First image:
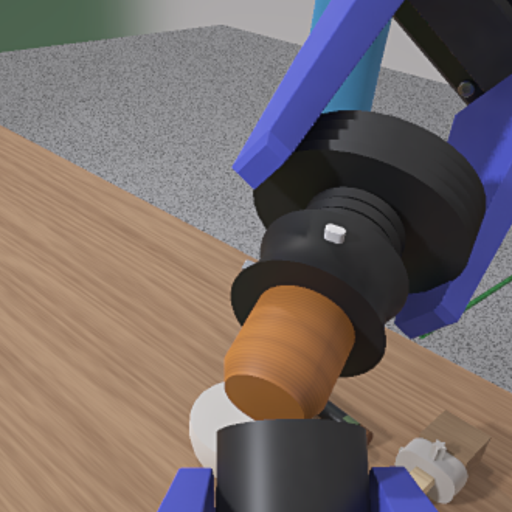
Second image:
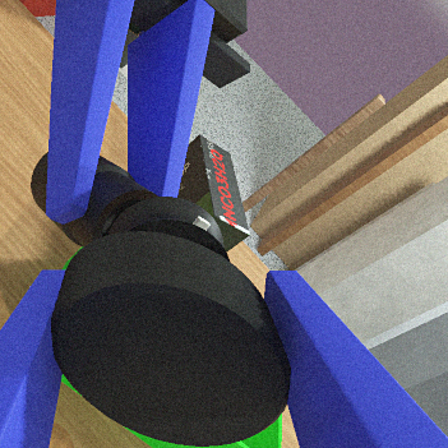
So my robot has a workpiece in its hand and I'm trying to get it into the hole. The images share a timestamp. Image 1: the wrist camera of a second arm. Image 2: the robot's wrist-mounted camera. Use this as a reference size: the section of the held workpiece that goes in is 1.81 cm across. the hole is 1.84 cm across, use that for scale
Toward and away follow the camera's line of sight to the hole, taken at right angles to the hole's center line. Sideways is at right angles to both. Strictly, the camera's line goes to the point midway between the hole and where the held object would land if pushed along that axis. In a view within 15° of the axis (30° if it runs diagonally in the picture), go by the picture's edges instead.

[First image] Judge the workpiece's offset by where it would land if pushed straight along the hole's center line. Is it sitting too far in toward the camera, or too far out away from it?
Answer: Too far in toward the camera
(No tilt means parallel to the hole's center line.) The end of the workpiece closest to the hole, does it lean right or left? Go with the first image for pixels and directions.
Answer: It leans left.
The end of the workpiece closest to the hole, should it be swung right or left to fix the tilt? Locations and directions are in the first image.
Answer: It should be swung right.
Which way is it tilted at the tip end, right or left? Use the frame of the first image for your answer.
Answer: left
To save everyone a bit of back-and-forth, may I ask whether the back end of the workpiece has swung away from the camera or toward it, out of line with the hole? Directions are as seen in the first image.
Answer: Away
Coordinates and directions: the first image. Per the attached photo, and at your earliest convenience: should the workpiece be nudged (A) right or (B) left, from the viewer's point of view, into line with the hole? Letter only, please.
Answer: A
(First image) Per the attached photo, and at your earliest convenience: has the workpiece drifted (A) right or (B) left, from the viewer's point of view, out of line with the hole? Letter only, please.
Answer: B
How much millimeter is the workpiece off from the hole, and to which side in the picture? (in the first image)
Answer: 4.3 mm to the left
